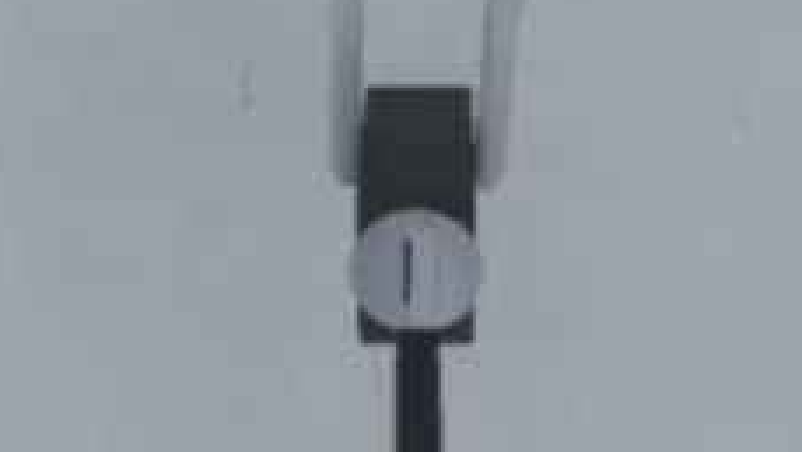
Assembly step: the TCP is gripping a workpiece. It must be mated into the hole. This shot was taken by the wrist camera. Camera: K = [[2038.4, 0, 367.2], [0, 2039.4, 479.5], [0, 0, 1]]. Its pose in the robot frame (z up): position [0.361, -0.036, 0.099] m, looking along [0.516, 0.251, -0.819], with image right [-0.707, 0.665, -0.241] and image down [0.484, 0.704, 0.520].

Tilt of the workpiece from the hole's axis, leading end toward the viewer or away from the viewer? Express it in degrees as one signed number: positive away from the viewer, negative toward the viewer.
-4.6

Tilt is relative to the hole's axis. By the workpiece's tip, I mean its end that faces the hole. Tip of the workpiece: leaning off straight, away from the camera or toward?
Toward

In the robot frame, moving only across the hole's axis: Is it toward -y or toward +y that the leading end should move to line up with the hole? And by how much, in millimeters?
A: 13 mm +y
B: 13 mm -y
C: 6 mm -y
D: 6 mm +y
D

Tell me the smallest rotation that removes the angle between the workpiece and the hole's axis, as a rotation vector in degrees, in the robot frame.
[3, -3, 1]

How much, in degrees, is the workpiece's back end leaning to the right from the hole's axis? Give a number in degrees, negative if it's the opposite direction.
0.3

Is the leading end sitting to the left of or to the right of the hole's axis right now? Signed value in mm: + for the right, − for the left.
1

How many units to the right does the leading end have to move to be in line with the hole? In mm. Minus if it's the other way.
-1

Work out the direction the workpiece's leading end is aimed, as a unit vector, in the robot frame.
[0.10, -0.21, -0.97]

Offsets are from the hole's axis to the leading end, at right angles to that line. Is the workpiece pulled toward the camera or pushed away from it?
pulled

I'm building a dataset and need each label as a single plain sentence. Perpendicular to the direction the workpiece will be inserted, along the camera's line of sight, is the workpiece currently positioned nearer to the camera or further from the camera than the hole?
It is positioned nearer to the camera.

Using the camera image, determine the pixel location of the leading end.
(424,245)

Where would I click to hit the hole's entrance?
(416,271)

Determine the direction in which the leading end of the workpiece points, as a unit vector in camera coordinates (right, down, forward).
[0.03, -0.60, 0.80]

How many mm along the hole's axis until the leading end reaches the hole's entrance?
12 mm

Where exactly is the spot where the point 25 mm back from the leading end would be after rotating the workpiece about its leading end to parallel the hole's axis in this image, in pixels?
(421,394)

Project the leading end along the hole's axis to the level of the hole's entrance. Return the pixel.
(425,187)
